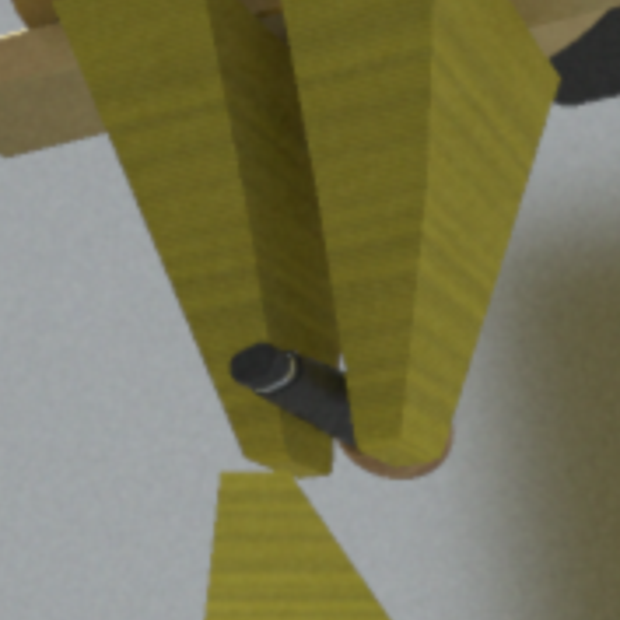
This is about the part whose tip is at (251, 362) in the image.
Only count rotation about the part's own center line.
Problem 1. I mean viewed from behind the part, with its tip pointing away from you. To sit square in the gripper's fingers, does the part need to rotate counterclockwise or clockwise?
Counterclockwise
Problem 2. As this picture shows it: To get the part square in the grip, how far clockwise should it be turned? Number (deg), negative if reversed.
18
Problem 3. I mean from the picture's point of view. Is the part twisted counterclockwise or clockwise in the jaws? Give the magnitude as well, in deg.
18° counterclockwise
